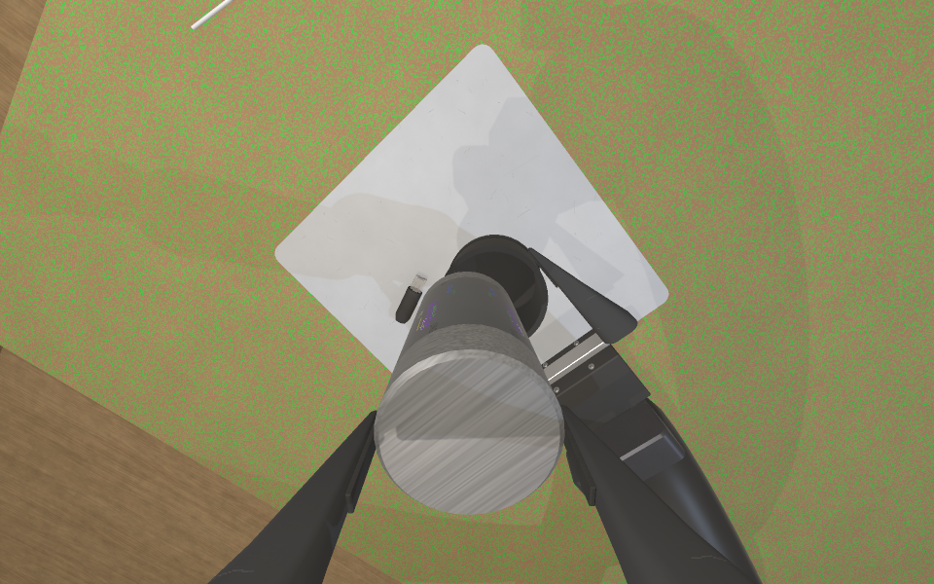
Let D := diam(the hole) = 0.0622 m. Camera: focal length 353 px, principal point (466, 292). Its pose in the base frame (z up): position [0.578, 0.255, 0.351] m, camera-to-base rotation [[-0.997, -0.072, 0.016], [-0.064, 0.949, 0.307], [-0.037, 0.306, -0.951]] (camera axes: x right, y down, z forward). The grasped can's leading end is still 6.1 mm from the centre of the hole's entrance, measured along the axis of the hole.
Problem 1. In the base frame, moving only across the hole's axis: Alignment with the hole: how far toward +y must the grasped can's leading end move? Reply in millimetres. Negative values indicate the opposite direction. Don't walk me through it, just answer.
-11
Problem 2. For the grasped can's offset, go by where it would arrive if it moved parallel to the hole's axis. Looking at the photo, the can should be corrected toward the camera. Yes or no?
Yes
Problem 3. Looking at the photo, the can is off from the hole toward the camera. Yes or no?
No
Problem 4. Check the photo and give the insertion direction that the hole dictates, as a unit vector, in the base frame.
[-0.05, 0.05, -1.00]
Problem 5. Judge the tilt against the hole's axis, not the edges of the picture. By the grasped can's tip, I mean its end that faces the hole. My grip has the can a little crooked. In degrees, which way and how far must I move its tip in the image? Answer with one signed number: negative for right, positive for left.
-5°
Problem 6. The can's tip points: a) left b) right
a
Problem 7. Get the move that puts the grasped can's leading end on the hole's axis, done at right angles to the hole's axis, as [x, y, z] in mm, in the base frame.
[-15.9, -11.2, 0.2]
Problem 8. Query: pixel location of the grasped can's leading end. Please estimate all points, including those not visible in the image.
(466, 317)
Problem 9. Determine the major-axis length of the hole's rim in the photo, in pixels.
97 px
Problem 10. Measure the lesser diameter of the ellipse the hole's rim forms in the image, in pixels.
93 px
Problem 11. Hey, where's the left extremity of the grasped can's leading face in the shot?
(422, 311)
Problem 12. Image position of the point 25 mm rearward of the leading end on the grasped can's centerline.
(466, 331)
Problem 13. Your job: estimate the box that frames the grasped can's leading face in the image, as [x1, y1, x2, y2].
[422, 274, 510, 357]
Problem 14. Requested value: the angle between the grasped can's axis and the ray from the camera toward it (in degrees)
19°
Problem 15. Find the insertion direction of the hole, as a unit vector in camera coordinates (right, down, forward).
[0.08, -0.25, 0.96]
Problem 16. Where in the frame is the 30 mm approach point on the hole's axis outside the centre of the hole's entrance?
(492, 314)
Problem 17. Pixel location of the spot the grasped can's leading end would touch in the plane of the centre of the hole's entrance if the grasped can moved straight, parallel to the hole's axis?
(467, 314)
